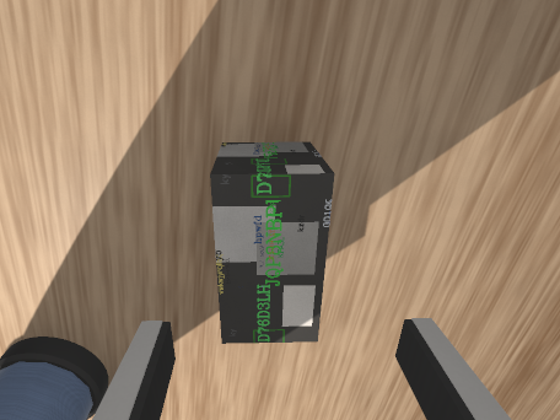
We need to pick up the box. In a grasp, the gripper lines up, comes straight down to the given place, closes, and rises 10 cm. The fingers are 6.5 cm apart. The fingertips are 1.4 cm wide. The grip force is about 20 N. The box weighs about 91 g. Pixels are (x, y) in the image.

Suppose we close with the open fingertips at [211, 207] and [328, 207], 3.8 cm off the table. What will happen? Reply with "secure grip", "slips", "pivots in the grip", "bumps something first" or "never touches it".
secure grip
